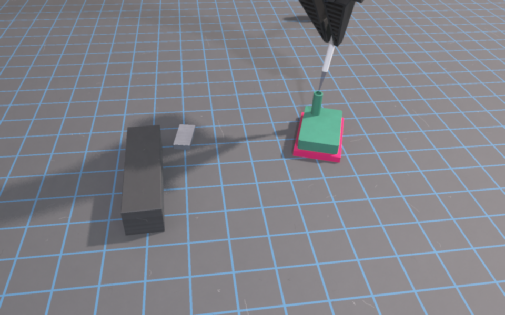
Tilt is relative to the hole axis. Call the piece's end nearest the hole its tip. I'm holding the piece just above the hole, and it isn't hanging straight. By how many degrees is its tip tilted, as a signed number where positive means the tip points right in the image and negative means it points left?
-7°
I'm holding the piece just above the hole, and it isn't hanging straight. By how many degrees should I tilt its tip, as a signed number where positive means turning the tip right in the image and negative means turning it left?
7°
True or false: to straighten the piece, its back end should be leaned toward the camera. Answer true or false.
true
